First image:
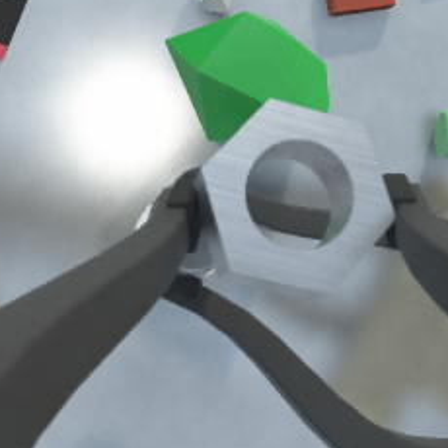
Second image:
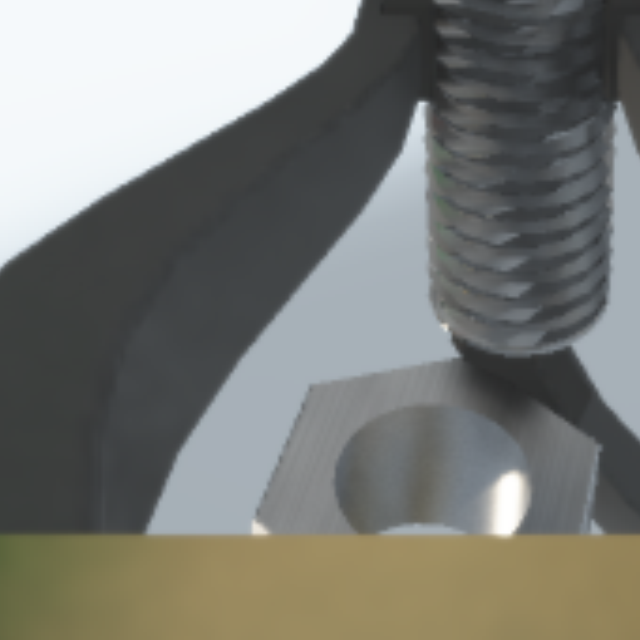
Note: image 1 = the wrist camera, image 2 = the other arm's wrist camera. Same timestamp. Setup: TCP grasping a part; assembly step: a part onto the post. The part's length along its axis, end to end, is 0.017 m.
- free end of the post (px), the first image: [194, 224]
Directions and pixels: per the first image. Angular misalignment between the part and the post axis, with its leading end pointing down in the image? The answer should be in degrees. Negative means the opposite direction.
+4
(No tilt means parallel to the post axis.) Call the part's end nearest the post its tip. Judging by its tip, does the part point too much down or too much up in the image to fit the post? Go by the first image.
down
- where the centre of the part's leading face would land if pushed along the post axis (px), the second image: [431, 392]
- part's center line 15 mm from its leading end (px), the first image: [297, 195]
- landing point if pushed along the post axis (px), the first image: [273, 213]
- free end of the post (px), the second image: [519, 294]
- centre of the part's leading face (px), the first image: [281, 208]
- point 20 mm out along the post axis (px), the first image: [201, 216]
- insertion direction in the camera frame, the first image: [-0.19, 0.28, 0.94]
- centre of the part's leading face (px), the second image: [433, 478]
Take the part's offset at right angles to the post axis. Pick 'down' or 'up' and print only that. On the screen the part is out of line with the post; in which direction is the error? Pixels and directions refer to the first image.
up
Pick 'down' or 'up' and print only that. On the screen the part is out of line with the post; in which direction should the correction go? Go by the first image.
down
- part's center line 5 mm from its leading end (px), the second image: [430, 516]
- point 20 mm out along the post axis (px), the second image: [519, 437]
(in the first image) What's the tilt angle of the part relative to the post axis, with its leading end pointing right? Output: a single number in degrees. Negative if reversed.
-2
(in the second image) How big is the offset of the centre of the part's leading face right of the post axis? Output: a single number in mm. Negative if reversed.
-9.3
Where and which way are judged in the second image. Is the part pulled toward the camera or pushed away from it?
pulled
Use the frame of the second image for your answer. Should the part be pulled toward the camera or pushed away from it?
pushed
